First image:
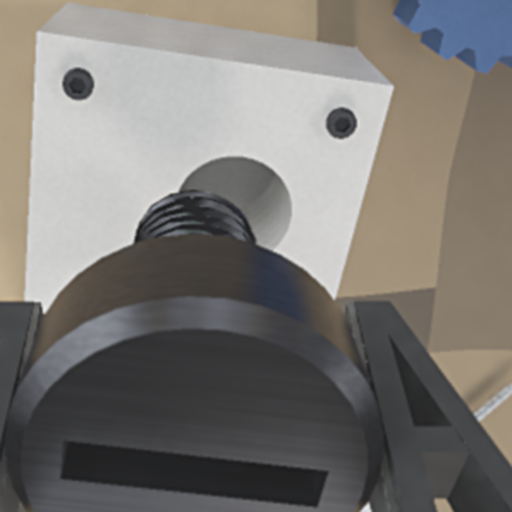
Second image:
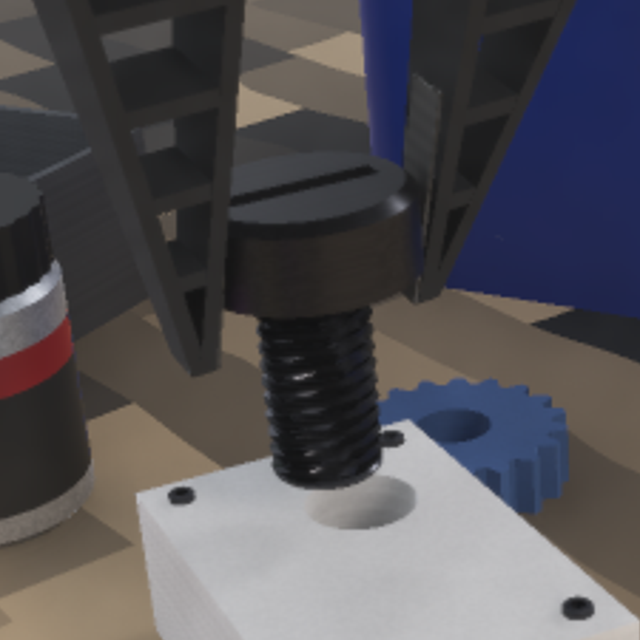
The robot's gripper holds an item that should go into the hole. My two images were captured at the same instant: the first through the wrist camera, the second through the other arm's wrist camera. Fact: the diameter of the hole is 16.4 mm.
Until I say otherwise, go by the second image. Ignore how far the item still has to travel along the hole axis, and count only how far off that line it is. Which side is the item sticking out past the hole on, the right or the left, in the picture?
left
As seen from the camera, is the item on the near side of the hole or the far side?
near
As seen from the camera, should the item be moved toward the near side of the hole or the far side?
far
